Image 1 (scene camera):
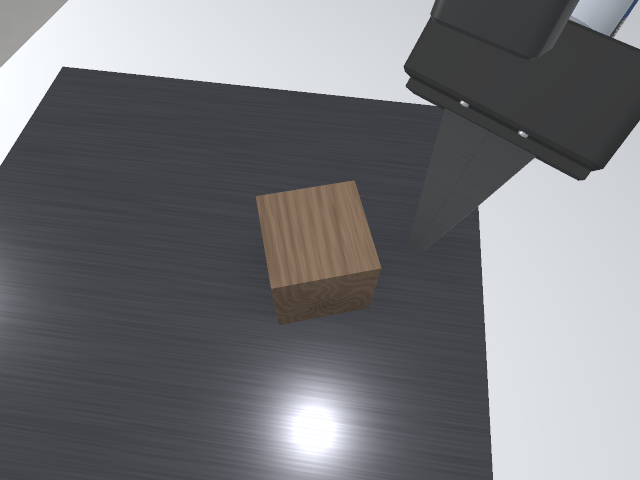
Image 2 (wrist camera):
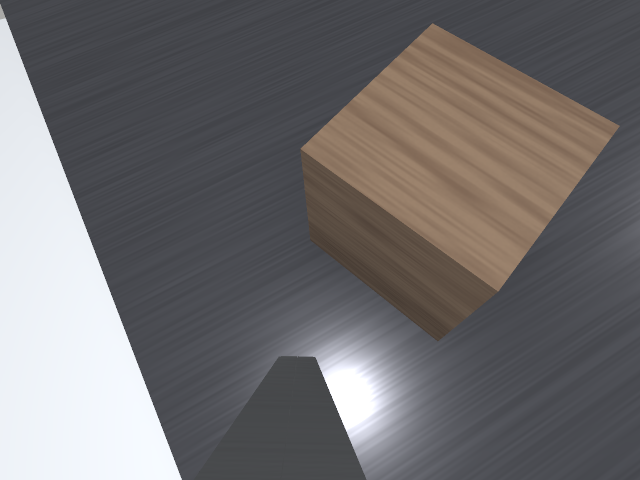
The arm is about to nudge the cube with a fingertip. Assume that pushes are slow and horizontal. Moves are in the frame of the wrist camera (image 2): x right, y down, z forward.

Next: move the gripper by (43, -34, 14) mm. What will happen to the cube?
It slides, and turns counterclockwise by about 20° (seen from above).

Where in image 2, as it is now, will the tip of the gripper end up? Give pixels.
(432, 247)
